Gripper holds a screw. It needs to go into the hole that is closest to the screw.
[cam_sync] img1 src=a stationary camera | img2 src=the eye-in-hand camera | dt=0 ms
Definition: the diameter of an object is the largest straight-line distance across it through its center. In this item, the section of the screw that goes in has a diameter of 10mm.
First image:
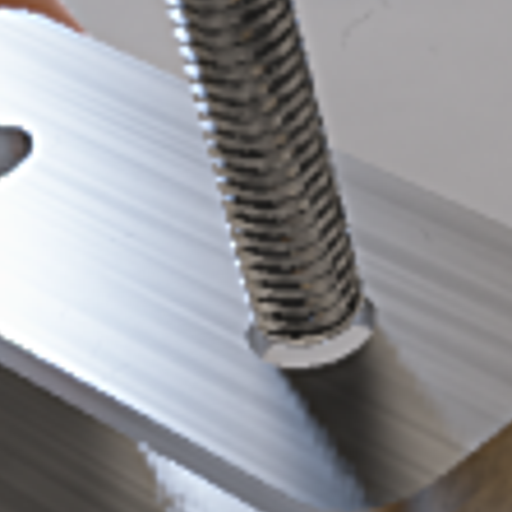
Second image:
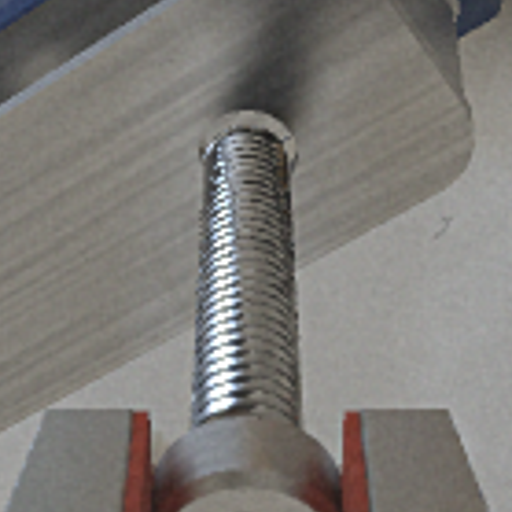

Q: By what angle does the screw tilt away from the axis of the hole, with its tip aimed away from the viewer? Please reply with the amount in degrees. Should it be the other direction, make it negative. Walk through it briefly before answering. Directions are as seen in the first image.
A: If it were straight, the screw would be seen about 55° from end-on
It's seen about 50° from end-on
Its tail end leans 55 - 50 = 5° toward the viewer, so its tip points away from the viewer
So: 5
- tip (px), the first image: (309, 310)
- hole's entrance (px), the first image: (312, 325)
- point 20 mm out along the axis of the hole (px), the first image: (265, 131)
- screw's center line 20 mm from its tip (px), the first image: (263, 126)
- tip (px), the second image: (246, 160)
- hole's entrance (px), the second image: (248, 154)
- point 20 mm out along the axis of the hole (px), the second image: (232, 249)
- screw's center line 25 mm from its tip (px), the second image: (246, 287)
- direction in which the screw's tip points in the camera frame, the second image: [0.00, -0.49, 0.87]
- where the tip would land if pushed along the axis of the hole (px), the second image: (247, 153)
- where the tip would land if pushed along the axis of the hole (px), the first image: (313, 325)

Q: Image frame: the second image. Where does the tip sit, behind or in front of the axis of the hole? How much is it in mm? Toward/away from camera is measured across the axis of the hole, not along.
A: 0.1 mm in front

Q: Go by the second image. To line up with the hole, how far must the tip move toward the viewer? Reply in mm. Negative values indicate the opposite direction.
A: -0.1
